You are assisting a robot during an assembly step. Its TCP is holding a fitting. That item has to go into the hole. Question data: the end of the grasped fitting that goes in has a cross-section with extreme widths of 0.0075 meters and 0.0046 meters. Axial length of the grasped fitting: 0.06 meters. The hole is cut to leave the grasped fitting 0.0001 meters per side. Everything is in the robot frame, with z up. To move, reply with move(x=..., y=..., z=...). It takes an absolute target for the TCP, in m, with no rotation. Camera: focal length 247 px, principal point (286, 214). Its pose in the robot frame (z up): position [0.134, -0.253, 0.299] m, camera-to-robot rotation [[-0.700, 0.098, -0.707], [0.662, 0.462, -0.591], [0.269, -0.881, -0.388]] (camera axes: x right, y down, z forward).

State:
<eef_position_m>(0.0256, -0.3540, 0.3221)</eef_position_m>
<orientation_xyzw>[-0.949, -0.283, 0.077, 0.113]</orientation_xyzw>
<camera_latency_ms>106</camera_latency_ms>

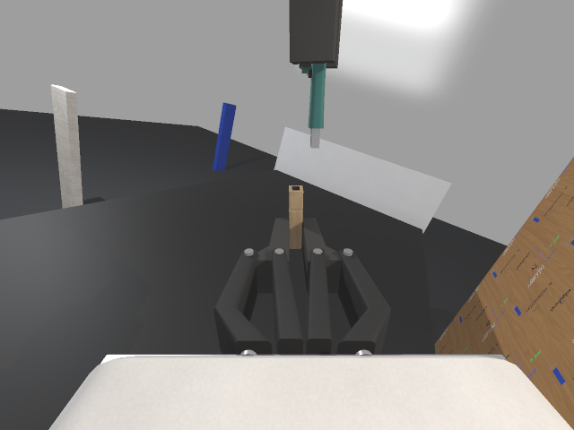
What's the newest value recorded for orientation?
[-0.949, -0.283, 0.077, 0.113]
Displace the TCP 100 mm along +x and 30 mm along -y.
move(x=0.1256, y=-0.3840, z=0.3221)
